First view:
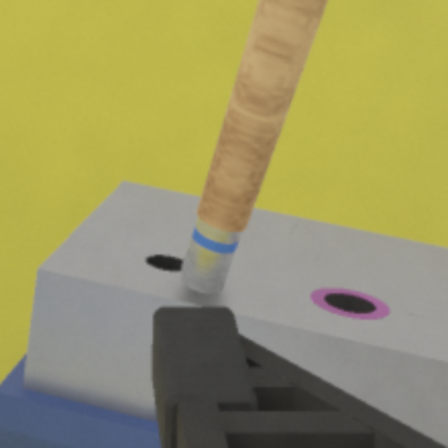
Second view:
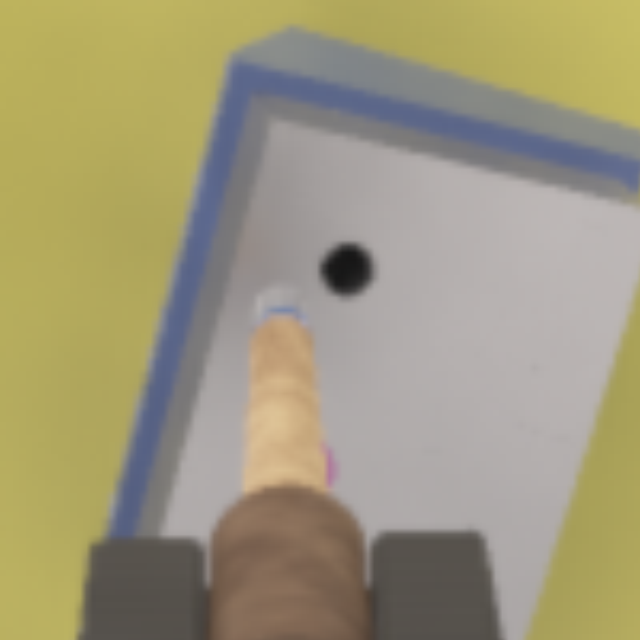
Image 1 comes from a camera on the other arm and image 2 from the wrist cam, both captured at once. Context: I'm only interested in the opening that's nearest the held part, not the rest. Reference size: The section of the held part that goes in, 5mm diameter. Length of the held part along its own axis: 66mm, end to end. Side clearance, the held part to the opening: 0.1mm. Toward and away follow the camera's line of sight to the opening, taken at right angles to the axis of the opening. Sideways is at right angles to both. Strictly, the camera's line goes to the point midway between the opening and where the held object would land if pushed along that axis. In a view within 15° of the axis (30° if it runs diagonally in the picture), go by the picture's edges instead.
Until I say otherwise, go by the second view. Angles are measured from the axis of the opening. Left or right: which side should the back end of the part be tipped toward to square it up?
Right

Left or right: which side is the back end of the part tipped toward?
Left

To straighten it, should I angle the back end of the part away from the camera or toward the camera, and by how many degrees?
Toward the camera, 3 degrees

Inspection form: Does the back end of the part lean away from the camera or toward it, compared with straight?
The back end leans 3° away from the camera.

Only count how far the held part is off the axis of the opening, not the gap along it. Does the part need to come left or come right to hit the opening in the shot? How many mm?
Right, 7.2 mm

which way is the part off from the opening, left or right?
left

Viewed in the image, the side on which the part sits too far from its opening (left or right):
Left
